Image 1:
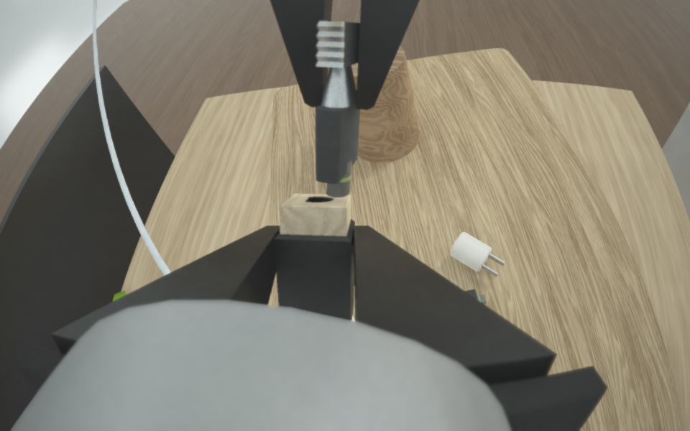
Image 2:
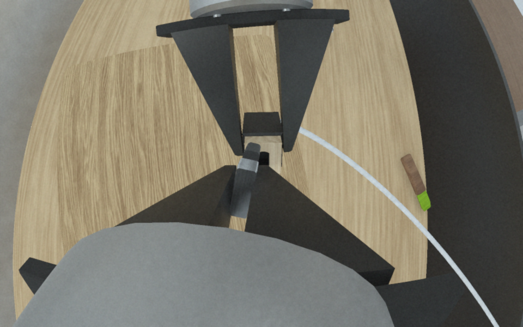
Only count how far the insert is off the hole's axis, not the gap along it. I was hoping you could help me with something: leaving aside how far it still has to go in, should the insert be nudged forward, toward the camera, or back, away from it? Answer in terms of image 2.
back

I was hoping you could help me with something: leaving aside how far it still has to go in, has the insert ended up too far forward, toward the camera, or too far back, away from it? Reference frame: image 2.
forward

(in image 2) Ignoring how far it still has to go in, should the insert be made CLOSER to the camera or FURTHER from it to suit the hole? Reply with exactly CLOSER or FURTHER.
FURTHER

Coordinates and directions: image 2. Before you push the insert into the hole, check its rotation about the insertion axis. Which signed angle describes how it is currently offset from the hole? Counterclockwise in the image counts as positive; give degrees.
-13°

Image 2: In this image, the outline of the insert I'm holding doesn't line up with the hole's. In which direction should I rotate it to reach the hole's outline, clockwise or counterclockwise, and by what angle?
Counterclockwise, 13°.

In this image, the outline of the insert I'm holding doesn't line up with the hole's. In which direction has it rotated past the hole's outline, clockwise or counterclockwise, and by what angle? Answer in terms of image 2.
Clockwise, 13°.

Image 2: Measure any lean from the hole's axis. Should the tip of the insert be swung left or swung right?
It should be swung left.

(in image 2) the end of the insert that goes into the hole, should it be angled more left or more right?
left

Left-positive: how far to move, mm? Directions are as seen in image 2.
-6.4 mm

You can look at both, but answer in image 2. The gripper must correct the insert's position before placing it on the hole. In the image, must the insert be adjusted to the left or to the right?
To the right

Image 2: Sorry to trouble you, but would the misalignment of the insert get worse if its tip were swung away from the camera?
Yes

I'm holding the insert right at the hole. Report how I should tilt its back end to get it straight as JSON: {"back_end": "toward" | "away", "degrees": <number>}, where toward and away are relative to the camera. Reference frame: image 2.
{"back_end": "away", "degrees": 17}

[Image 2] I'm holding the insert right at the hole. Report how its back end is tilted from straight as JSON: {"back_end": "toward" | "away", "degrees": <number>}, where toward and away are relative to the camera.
{"back_end": "toward", "degrees": 17}
